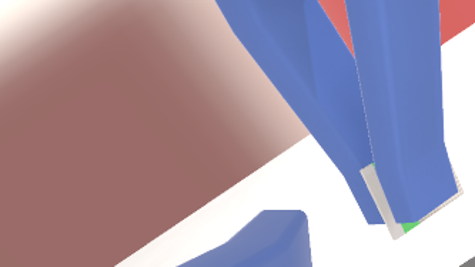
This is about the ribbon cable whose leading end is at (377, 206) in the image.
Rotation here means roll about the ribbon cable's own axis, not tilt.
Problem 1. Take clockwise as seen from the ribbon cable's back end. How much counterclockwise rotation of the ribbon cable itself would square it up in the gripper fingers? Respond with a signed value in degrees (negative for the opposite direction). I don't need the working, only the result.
5
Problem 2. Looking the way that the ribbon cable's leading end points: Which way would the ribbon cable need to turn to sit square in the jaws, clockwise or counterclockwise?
counterclockwise
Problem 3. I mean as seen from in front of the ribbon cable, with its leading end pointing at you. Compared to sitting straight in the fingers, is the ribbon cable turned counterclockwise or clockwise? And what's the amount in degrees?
counterclockwise, 5 degrees
